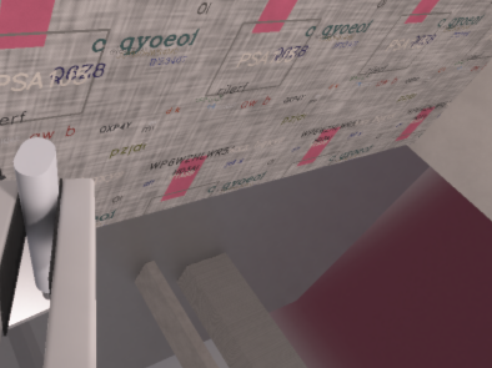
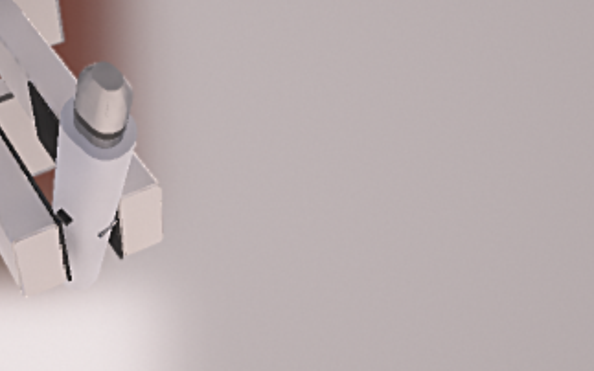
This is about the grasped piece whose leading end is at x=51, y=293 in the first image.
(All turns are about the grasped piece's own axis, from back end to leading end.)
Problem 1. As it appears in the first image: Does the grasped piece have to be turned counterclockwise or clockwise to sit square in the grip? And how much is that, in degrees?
counterclockwise, 20°
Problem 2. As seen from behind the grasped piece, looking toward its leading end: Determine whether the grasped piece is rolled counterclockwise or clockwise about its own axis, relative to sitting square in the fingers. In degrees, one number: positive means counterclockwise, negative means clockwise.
-20
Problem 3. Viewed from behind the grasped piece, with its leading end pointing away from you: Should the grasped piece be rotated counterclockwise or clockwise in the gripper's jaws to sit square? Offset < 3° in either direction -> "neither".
counterclockwise
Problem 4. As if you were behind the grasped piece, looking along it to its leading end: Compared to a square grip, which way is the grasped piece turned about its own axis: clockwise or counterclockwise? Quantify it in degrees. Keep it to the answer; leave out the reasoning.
clockwise, 20°
